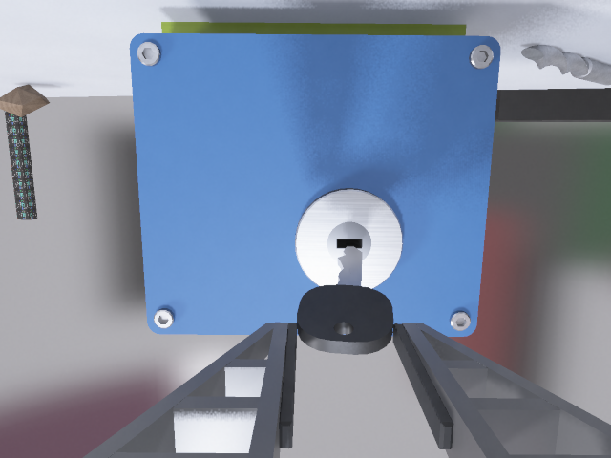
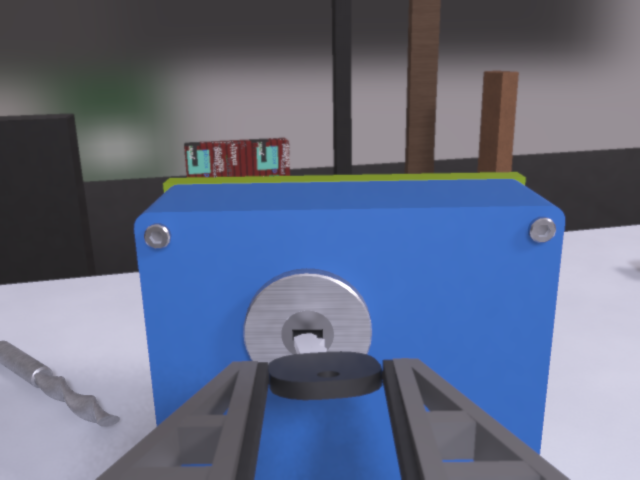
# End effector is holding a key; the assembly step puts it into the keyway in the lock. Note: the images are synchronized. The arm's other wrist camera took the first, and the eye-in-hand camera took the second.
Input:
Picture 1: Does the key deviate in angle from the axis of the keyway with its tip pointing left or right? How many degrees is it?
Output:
right, 7.3 deg

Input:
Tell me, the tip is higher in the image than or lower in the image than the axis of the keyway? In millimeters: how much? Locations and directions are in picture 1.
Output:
lower, 0.9 mm

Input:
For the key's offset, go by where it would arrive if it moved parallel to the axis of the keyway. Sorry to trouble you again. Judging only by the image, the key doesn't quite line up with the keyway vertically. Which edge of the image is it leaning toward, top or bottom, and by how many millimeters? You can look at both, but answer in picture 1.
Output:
Bottom, 0.9 mm

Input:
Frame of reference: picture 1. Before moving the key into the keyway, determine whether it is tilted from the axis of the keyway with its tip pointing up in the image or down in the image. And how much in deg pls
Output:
up, 14.1 deg
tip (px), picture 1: [350, 249]
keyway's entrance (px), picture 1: [349, 243]
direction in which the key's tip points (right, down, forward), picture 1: [0.13, -0.43, 0.90]
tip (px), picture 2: [307, 338]
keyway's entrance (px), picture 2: [307, 334]
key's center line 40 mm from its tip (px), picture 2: [331, 388]
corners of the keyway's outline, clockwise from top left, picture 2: [292, 329], [322, 329], [323, 339], [292, 340]
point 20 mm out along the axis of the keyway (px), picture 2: [305, 377]
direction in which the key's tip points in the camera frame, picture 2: [-0.12, -0.05, 0.99]
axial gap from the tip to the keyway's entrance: 3.6 mm
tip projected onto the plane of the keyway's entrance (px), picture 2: [307, 331]
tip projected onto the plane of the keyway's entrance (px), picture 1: [349, 246]

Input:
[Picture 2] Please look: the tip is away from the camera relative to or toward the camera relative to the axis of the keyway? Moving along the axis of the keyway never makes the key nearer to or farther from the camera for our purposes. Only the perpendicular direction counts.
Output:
toward

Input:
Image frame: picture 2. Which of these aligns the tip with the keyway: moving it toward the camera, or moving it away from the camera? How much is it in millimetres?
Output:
away, 0.9 mm
